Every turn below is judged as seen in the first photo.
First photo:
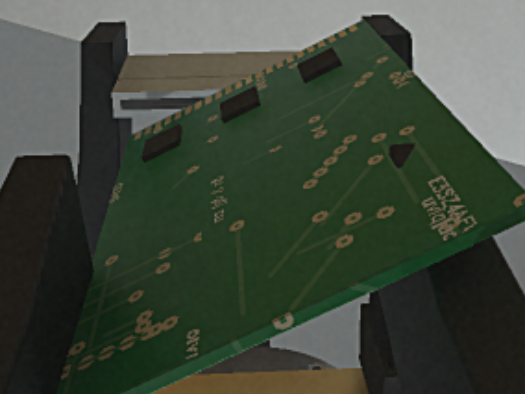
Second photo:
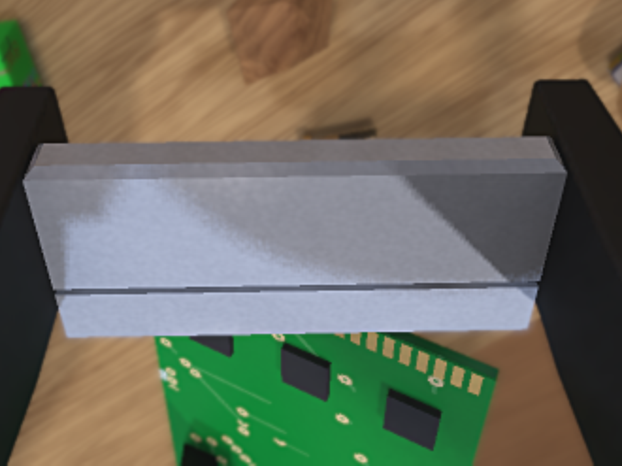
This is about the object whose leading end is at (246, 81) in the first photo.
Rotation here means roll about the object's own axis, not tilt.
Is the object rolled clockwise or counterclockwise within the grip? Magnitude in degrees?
Counterclockwise, 26 deg
